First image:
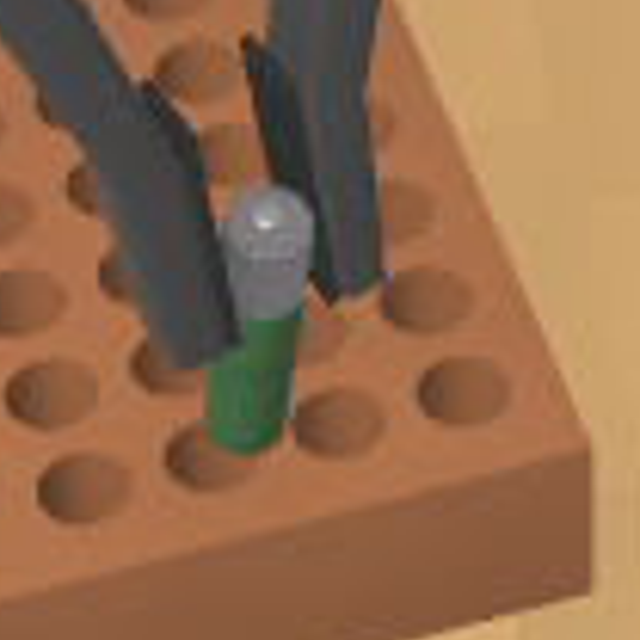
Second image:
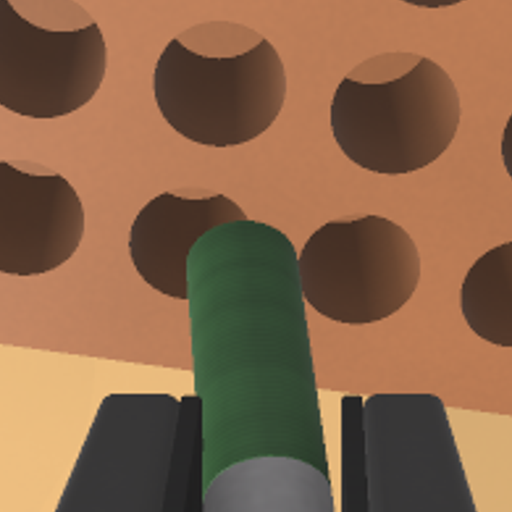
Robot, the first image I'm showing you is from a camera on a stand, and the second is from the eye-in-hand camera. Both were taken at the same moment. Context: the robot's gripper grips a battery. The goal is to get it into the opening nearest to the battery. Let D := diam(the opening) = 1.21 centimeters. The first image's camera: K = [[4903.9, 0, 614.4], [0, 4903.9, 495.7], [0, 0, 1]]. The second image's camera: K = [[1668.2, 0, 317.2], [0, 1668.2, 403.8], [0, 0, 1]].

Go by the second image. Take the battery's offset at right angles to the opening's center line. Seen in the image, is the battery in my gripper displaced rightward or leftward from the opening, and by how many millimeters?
Rightward, 4.7 mm
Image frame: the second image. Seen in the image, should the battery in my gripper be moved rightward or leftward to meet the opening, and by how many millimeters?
Leftward, 4.7 mm
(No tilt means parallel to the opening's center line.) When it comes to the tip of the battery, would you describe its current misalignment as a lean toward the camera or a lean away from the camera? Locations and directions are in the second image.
Toward
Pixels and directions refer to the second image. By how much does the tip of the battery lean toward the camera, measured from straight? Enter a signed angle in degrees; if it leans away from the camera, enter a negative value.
11.3°
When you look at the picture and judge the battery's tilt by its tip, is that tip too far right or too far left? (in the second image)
The tip is too far left.
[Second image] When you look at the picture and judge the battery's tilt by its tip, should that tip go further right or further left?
The tip should go further right.
